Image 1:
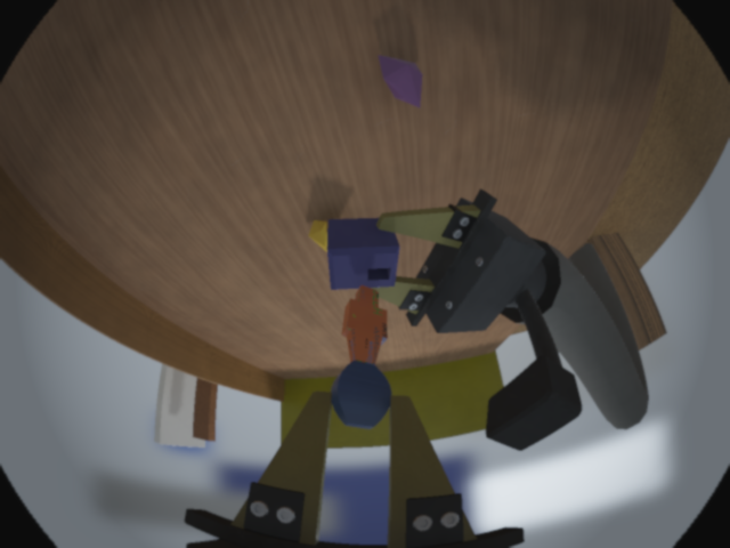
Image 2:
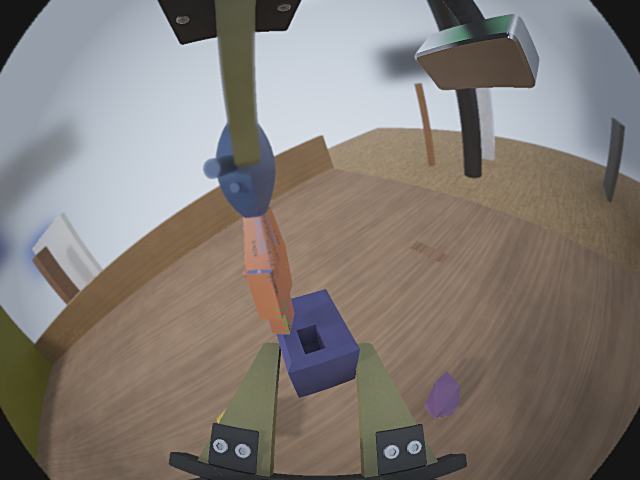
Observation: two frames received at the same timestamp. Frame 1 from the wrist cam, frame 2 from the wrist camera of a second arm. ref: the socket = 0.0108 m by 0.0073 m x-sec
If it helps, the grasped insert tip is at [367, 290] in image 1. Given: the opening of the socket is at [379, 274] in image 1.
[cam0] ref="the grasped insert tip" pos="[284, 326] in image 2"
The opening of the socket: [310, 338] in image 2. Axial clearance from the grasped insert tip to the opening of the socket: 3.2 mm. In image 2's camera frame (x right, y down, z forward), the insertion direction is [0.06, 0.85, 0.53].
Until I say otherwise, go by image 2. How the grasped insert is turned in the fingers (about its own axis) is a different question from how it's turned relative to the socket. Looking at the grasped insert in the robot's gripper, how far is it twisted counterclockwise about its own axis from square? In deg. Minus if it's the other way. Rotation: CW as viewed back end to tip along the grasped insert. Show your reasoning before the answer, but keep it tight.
Across its tip, its midline runs from [278, 326] to [291, 326]
Square in the fingers, that would run from [278, 328] to [291, 324]
So it's rolled about 23° clockwise
=> -23
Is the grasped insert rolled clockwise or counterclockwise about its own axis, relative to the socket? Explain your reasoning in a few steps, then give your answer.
Across its tip, its midline runs from [278, 326] to [291, 326]
Matched to the socket, that would run from [278, 328] to [291, 324]
So it's rolled about 23° clockwise
=> Clockwise
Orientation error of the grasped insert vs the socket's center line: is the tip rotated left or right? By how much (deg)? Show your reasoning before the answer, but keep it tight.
Tip at [284, 326]
50 mm back along its center line: [251, 177]
If it were straight, that would be at [251, 182]
The difference has a component of 1.7 px left
At about 4.2 px/mm, that's 1.7 / 4.2 = 0.4 mm
Its back end leans asin(0.4 / 50) = 0° that way
=> 0 degrees
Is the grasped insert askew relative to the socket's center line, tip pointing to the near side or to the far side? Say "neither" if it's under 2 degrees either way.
Near side
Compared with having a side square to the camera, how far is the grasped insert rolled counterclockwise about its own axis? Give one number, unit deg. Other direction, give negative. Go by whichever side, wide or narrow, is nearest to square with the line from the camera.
-22
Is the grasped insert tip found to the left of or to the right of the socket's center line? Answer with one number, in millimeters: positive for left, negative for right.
+7.7
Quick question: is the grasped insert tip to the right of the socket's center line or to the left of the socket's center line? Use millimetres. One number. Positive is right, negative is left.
-7.7
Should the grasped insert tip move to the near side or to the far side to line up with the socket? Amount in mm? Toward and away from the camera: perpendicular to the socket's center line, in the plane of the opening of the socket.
Near side, 5.3 mm
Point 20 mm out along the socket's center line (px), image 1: [385, 305]
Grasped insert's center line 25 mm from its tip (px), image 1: [364, 332]
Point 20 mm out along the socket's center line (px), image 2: [304, 300]
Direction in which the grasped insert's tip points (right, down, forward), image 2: [0.10, 0.91, 0.40]
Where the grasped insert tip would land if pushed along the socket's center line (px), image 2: [286, 331]
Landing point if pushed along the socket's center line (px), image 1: [366, 285]
